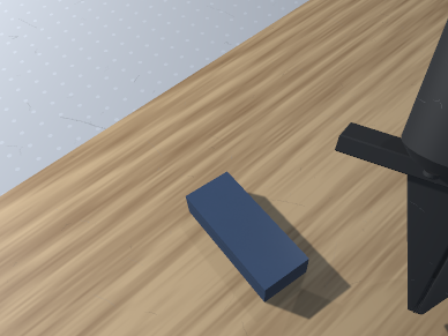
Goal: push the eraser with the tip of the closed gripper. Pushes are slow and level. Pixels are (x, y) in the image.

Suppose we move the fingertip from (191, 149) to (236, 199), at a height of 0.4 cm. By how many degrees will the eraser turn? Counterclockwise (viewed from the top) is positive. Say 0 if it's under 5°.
-10
